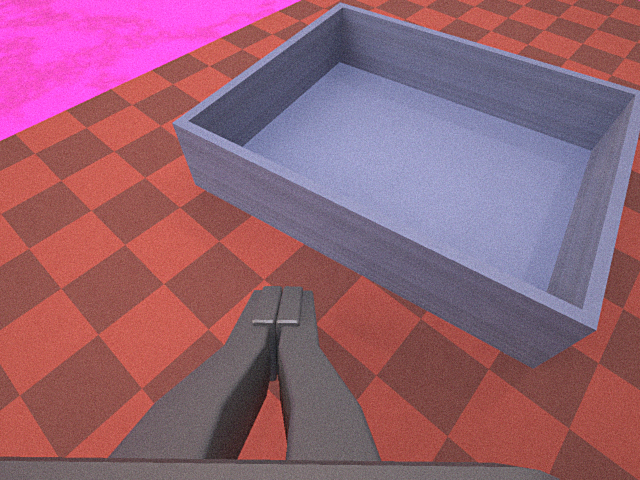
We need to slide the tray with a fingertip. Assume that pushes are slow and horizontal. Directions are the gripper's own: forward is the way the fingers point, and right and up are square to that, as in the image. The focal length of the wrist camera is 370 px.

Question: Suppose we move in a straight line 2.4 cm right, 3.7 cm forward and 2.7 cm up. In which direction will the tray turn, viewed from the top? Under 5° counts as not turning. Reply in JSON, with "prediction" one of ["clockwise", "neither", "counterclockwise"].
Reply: {"prediction": "neither"}

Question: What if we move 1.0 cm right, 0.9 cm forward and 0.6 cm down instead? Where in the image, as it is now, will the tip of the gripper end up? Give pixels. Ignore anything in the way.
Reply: (316, 315)

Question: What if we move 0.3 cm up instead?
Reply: (283, 302)
